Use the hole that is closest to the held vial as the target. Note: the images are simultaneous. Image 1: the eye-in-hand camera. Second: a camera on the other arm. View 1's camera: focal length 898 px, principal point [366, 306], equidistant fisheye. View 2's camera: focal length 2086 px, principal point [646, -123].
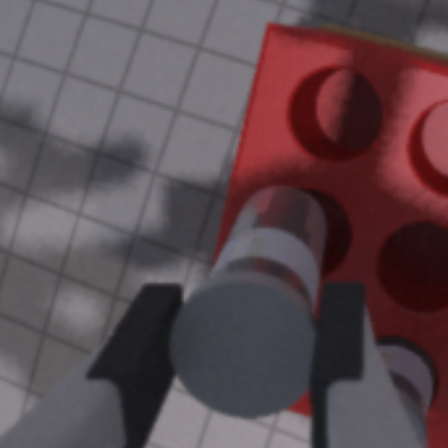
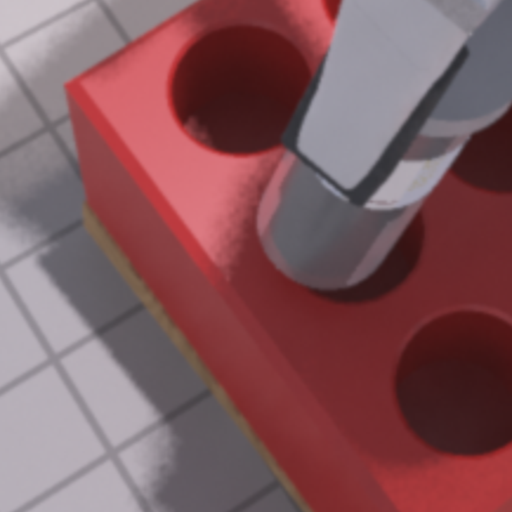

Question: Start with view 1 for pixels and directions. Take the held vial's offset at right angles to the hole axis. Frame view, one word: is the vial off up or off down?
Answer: up

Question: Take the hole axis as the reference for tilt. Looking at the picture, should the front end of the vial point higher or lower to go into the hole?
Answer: lower

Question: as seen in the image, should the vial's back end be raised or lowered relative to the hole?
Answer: it should be raised.

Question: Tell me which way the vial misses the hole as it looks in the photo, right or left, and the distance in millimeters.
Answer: Left, 4.1 millimeters

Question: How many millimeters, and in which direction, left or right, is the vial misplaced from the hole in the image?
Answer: 4.1 mm, left

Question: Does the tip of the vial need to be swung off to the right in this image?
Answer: Yes.
